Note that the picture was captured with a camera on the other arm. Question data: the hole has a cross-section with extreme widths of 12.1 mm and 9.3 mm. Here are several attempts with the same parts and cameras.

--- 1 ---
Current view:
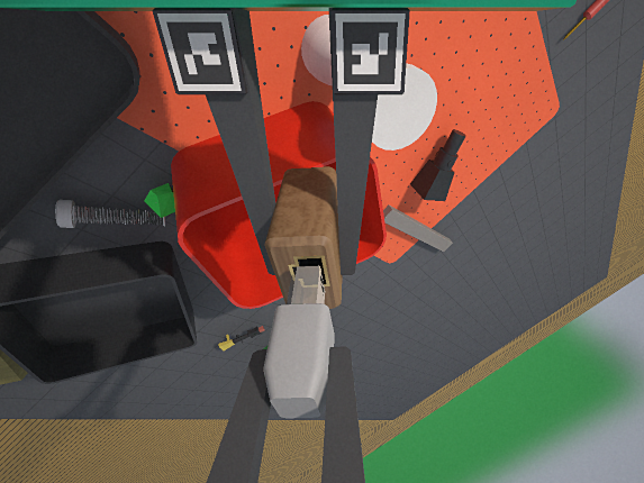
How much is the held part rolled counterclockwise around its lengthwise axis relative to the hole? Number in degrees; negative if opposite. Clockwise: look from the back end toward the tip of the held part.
0
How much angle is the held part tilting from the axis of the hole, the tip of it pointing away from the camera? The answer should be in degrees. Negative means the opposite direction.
0
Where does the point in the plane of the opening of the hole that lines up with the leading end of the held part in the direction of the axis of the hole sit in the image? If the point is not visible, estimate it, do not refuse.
(312, 272)

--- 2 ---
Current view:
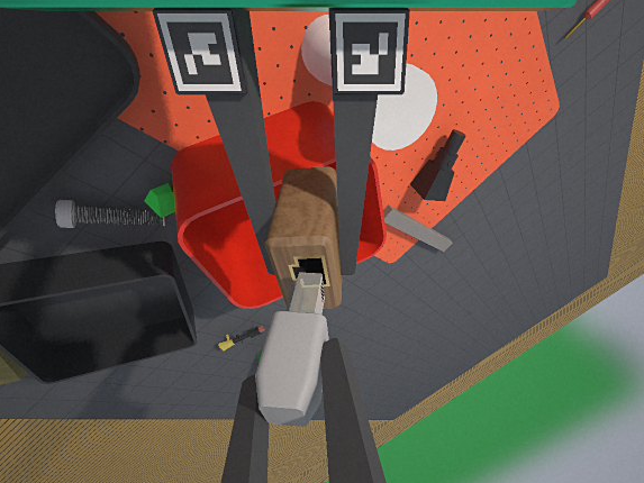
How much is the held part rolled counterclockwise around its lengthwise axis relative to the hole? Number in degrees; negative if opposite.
-3
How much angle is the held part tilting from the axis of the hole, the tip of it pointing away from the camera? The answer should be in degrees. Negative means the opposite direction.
-2
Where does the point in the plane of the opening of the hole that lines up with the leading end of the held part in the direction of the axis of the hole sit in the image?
(313, 275)

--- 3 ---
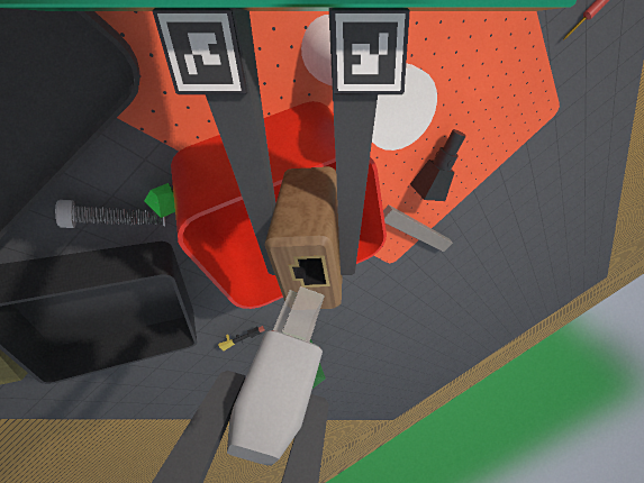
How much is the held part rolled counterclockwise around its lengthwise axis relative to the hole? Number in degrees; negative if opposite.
-24
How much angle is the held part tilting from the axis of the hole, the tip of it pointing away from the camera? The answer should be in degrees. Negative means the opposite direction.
-3
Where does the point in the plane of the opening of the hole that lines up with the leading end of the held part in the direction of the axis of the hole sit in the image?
(311, 266)

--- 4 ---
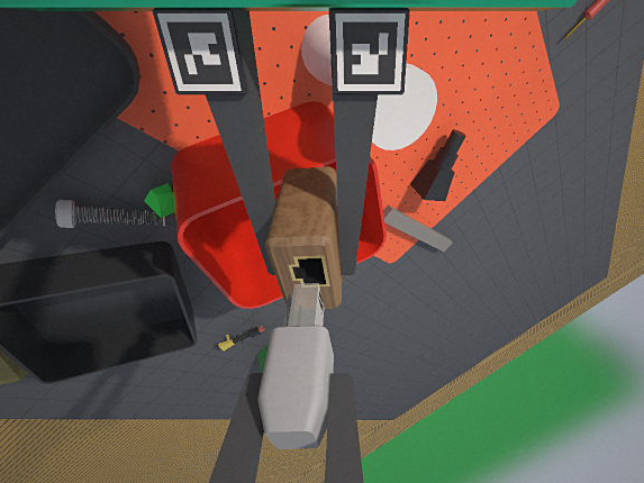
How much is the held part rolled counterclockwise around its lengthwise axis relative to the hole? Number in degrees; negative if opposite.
0
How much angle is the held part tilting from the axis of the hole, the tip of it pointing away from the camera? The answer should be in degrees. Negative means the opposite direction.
0
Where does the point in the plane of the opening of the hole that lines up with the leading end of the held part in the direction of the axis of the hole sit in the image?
(312, 272)

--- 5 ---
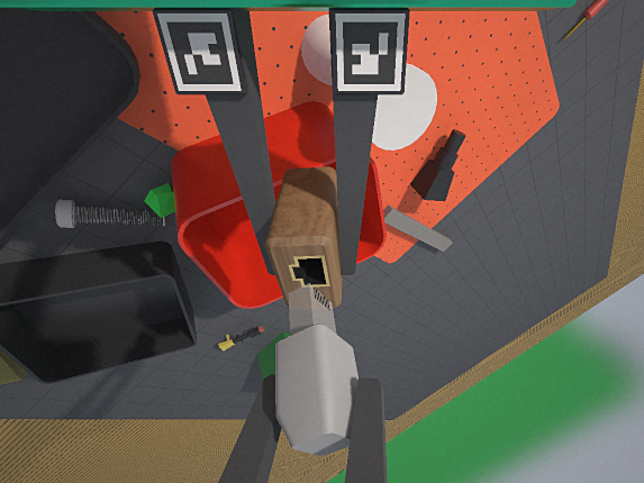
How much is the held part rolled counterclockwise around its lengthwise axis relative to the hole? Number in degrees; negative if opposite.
25
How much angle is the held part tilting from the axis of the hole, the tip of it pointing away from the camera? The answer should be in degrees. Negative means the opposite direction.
2
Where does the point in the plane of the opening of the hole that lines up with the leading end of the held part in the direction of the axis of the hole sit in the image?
(314, 268)

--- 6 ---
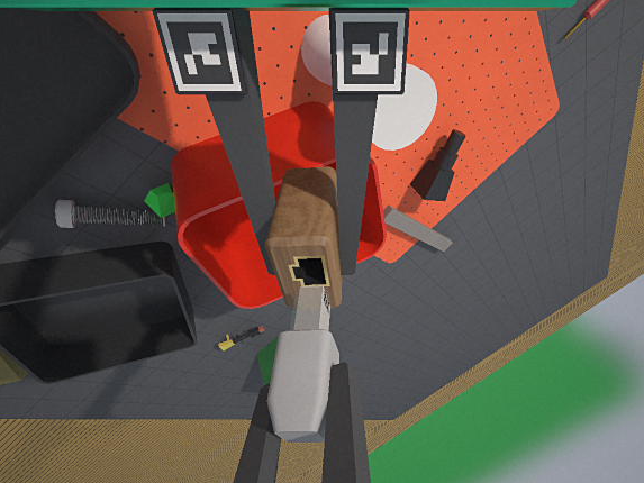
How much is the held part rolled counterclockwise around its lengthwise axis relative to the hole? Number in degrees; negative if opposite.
4
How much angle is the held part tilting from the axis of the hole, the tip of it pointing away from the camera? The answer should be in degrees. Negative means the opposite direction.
-5
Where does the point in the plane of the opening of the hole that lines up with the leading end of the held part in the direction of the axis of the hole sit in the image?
(317, 278)

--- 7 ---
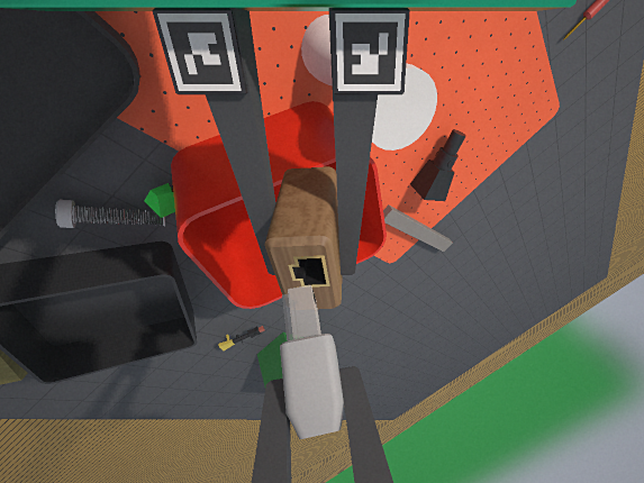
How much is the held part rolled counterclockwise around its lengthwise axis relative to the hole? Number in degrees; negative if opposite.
-1
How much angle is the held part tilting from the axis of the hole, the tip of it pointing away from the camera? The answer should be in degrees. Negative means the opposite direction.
-16
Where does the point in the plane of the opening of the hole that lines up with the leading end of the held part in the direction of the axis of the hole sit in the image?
(304, 276)

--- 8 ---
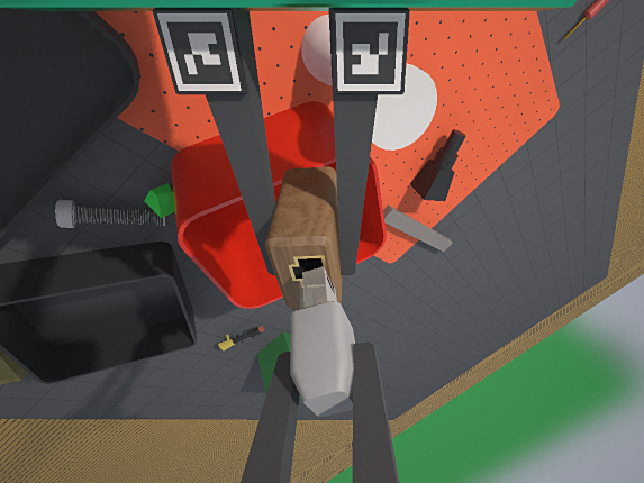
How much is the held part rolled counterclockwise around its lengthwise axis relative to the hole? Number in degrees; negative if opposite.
11
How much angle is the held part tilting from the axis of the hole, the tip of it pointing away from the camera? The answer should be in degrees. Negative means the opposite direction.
2
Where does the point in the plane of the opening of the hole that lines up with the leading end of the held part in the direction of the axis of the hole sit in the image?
(319, 276)
